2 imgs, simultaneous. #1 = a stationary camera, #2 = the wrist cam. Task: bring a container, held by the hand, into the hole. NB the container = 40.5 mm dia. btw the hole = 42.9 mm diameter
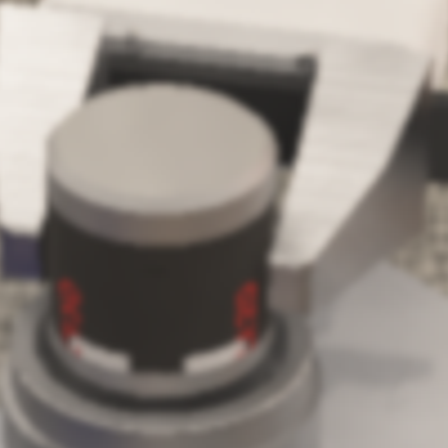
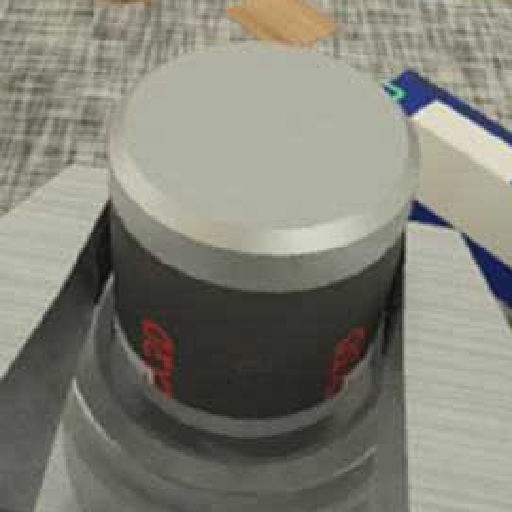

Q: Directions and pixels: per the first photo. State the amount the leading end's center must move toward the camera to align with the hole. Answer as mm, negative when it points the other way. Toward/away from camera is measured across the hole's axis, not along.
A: 0.0
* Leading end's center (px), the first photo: (161, 338)
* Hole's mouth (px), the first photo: (161, 338)
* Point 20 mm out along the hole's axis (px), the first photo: (160, 247)
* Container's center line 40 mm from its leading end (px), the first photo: (159, 151)
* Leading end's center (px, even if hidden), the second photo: (245, 326)
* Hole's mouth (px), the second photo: (245, 327)
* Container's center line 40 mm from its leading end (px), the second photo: (266, 138)
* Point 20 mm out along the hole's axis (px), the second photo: (254, 242)
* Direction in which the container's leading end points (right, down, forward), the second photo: [-0.10, 0.76, 0.64]
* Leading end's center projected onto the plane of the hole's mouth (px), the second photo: (245, 327)
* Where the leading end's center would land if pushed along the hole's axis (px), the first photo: (161, 338)
